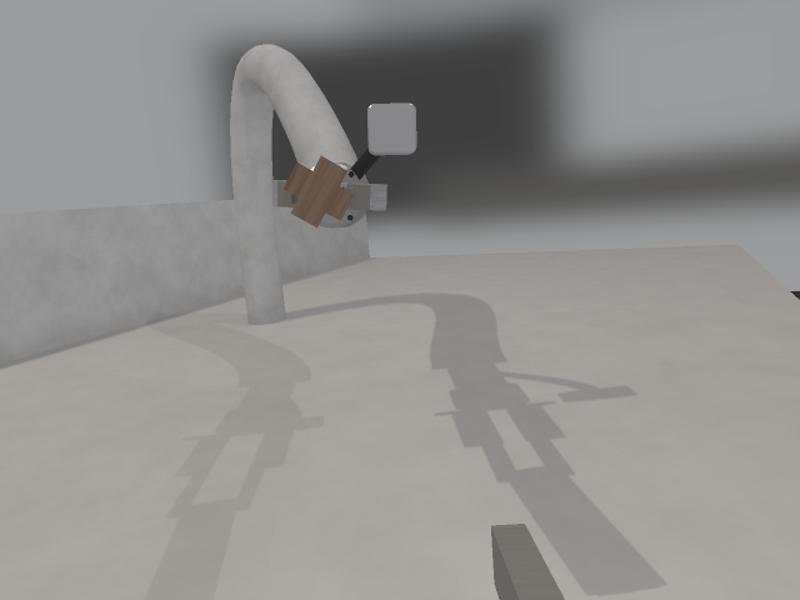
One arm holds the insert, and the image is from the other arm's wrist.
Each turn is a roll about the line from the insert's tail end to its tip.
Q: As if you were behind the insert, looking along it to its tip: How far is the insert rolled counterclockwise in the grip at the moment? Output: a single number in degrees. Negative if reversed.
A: 27.1

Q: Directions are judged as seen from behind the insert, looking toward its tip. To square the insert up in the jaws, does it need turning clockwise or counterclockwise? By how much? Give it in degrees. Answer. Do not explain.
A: clockwise, 27.1°
